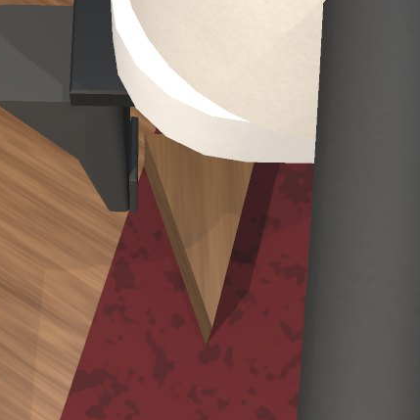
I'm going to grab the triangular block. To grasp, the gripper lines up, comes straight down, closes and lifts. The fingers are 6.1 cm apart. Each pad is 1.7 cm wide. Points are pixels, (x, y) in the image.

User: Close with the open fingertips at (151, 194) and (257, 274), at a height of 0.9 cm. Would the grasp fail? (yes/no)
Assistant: yes
